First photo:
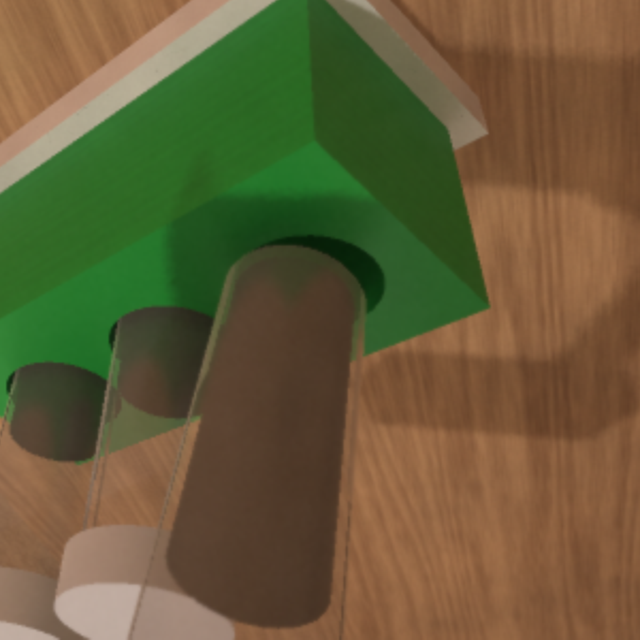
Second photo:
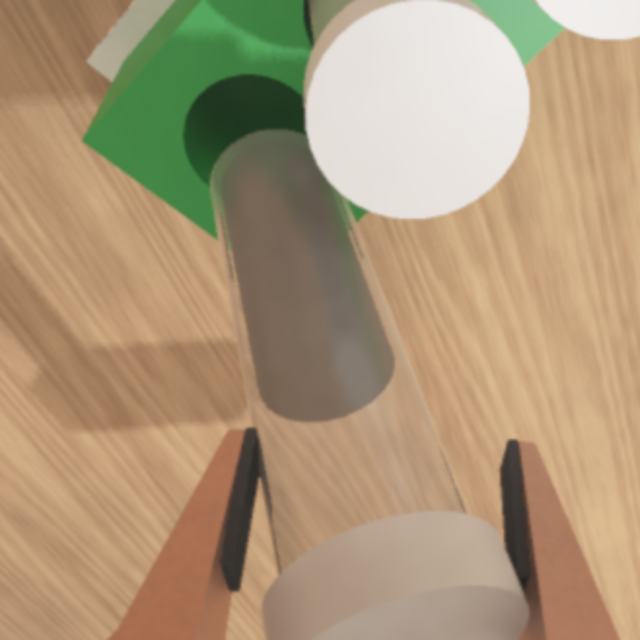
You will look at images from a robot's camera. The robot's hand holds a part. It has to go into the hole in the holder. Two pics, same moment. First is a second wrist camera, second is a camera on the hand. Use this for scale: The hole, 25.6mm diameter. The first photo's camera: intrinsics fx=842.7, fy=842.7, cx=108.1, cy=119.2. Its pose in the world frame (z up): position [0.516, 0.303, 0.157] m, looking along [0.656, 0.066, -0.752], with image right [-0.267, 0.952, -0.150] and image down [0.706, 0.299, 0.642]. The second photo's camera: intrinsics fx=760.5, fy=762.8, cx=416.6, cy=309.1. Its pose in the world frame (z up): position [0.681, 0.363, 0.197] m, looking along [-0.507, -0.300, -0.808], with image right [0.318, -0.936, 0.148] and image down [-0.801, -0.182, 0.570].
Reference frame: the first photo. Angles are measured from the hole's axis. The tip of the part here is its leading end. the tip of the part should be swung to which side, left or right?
left
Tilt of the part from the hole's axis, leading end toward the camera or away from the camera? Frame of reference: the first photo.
away
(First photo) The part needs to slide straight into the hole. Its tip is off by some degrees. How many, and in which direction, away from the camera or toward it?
9.5 degrees, away from the camera.
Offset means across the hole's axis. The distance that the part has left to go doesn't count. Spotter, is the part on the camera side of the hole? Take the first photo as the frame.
Yes
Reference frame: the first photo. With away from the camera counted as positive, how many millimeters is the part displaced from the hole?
-5.4 mm
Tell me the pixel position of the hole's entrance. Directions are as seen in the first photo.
(309, 284)
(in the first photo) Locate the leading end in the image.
(294, 296)
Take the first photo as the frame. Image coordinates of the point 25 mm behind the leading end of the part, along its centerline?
(273, 415)
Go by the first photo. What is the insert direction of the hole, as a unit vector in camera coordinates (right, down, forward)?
[0.15, -0.64, 0.75]
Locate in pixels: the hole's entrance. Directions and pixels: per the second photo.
(253, 142)
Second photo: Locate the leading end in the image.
(273, 182)
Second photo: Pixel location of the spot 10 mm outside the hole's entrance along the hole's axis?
(252, 164)
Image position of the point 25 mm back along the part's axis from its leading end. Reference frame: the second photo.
(297, 267)
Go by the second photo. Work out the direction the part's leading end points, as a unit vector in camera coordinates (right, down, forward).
[-0.29, -0.67, 0.69]
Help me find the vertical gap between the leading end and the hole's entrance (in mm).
6.9
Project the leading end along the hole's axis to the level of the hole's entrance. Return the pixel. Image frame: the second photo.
(273, 166)
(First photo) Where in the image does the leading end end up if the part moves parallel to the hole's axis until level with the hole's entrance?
(293, 264)
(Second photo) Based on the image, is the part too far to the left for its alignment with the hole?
No
